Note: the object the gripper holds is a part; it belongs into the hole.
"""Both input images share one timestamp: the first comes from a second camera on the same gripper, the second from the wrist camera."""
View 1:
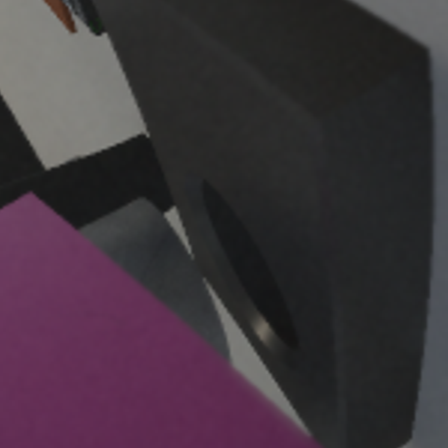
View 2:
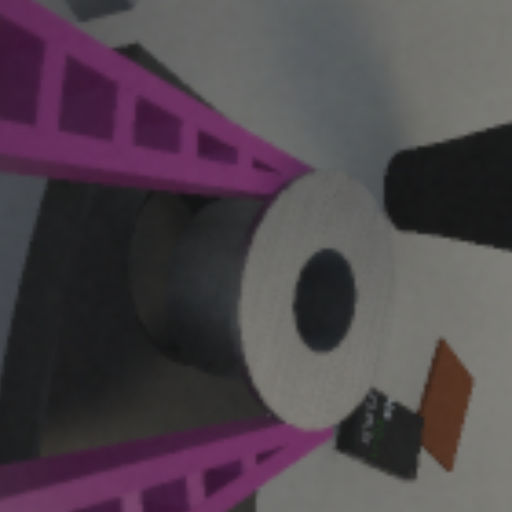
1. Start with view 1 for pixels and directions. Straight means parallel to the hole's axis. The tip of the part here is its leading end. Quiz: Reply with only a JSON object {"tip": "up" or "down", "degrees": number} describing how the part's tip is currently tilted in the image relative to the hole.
{"tip": "down", "degrees": 2}
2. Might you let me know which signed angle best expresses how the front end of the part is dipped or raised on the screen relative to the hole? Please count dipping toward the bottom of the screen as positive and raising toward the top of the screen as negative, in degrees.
+2°
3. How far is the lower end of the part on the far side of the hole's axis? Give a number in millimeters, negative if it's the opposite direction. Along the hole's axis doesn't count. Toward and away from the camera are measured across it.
-3.2
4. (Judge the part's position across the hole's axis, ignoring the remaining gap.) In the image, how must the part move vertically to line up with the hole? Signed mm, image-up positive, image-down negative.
-2.3 mm
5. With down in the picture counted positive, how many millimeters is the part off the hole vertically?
-2.3 mm
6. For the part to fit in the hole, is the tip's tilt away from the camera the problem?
Yes
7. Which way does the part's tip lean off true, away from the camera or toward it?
Away
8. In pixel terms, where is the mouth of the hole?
(241, 271)
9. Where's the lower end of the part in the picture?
(182, 289)
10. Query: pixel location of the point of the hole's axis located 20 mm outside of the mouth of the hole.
(129, 337)
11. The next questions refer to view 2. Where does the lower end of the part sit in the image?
(228, 288)
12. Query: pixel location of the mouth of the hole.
(195, 266)
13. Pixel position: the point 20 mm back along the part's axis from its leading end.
(312, 299)
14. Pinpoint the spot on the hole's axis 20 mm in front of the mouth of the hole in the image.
(276, 265)
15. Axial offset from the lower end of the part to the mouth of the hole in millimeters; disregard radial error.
9.8 mm
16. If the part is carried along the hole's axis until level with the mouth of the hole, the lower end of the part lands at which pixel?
(190, 287)
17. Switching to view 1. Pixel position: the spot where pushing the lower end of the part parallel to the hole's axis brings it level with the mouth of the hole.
(237, 255)
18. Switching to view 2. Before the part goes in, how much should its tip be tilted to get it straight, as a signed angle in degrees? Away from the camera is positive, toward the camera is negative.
-3°
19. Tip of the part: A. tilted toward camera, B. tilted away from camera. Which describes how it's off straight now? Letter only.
B
